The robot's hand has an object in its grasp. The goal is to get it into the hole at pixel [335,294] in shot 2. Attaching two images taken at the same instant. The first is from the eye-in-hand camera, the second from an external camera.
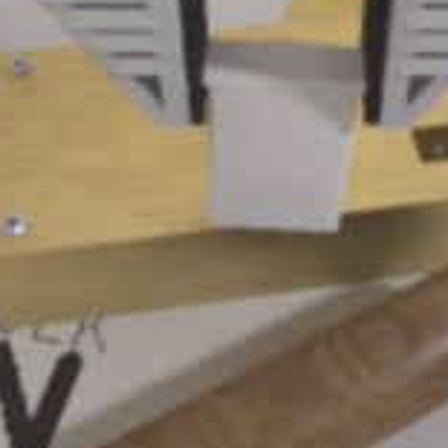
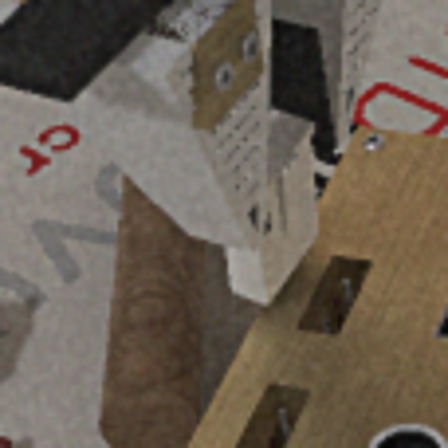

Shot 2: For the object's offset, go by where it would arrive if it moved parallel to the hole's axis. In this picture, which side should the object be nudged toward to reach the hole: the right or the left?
It should be nudged toward the right.

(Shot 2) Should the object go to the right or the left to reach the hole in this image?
The right

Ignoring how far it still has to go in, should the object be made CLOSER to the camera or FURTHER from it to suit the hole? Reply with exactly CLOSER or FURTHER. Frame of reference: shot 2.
CLOSER

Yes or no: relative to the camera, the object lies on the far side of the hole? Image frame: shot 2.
Yes

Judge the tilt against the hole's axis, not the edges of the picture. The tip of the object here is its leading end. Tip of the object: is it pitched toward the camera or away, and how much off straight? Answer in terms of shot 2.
Away, 7°

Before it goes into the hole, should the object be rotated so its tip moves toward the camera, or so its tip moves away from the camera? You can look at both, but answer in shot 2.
It should be rotated so its tip moves toward the camera.

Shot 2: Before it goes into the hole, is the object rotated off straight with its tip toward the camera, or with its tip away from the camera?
It's rotated with its tip away from the camera.

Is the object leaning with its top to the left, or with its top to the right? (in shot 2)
Top to the right

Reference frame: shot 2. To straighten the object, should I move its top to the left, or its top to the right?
Top to the left

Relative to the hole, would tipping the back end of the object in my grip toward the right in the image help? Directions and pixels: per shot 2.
No

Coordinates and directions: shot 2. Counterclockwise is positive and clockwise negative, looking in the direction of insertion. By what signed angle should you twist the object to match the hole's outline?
+9°
